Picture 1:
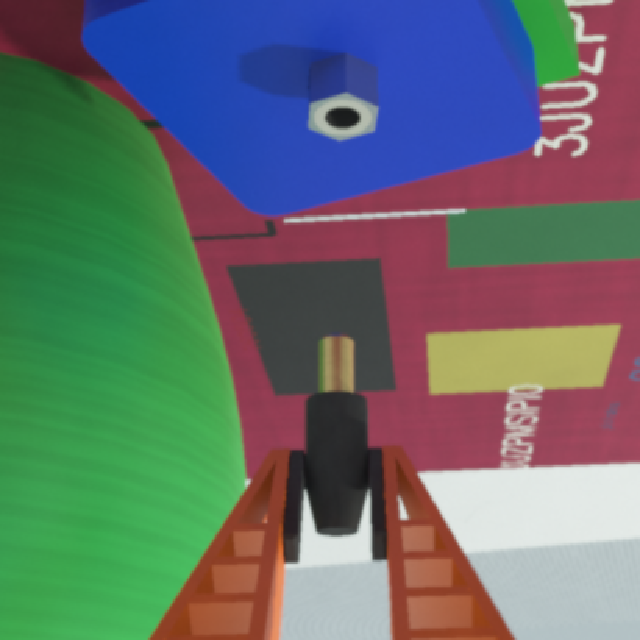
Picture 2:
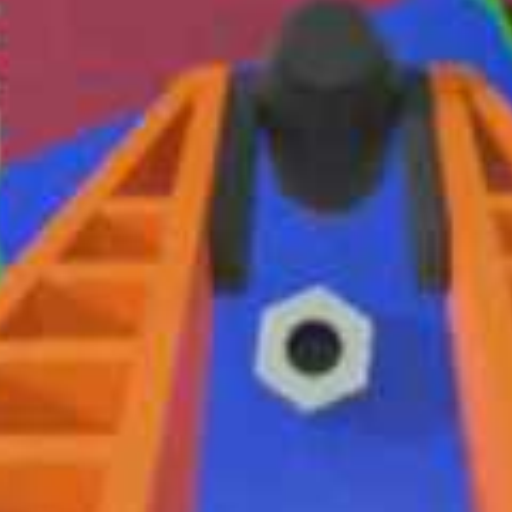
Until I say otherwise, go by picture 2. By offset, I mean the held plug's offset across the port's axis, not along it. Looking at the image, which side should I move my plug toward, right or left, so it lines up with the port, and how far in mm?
Left, 1.6 mm
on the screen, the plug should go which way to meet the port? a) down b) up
a
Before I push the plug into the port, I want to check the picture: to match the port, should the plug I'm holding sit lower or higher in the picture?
lower
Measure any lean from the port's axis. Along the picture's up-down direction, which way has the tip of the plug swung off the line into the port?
Downward
